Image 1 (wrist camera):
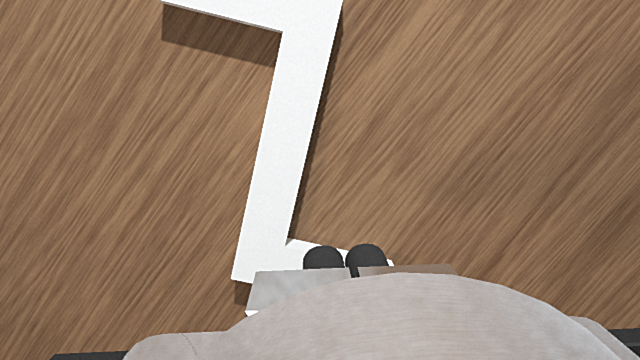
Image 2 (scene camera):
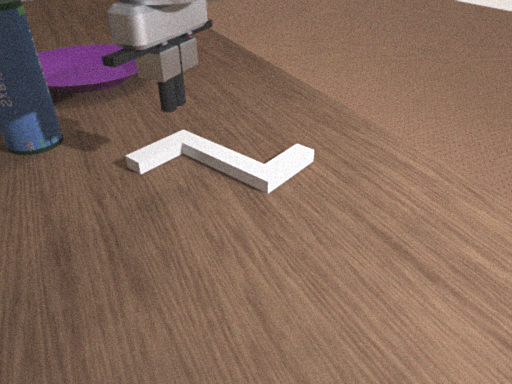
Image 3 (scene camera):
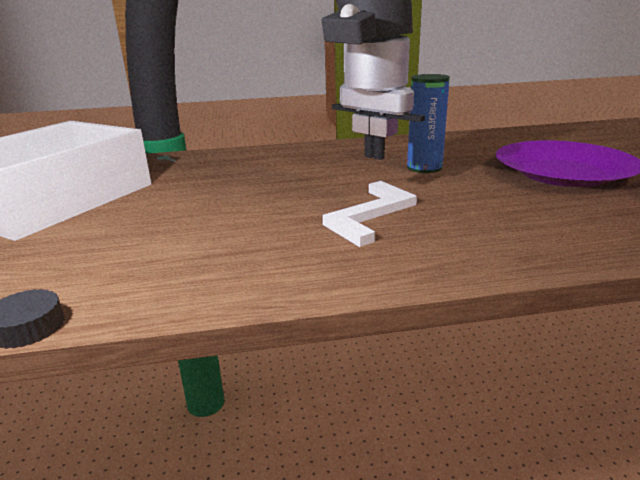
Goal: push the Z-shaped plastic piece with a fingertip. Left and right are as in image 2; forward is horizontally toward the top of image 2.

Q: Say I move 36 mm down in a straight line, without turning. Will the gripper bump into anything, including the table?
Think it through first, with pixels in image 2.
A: Path of the gripper's tip: (174, 106) to (178, 143)
Height above the table: 60 mm to 24 mm
Nothing is in the way.
Answer: No
